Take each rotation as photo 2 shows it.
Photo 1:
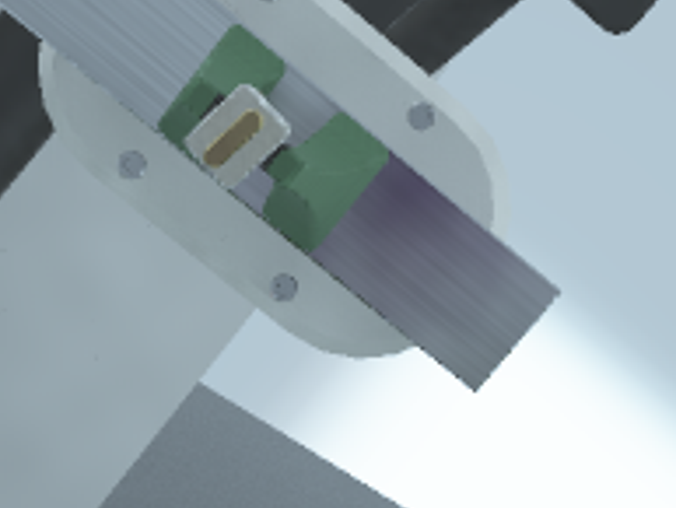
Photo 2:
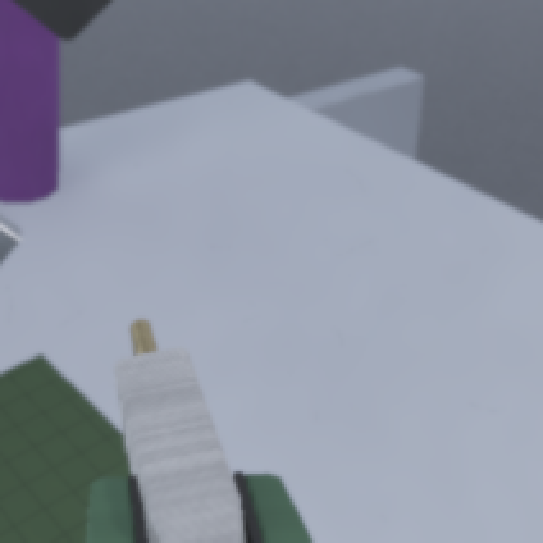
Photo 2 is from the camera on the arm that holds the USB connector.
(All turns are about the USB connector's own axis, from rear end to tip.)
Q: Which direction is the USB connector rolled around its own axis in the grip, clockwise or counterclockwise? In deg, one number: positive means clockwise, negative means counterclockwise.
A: -9
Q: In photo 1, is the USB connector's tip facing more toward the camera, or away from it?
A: toward
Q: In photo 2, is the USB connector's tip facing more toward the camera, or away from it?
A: away
